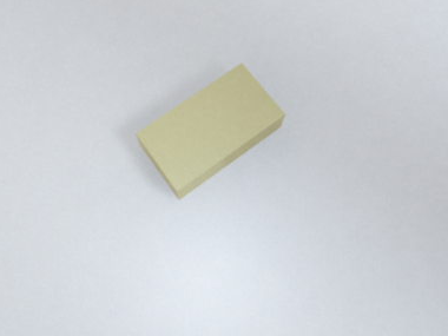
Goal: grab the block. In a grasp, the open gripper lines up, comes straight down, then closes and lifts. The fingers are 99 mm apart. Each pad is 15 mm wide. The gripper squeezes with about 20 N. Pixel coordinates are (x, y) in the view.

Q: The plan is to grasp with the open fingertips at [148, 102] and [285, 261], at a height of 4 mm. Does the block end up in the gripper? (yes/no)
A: yes
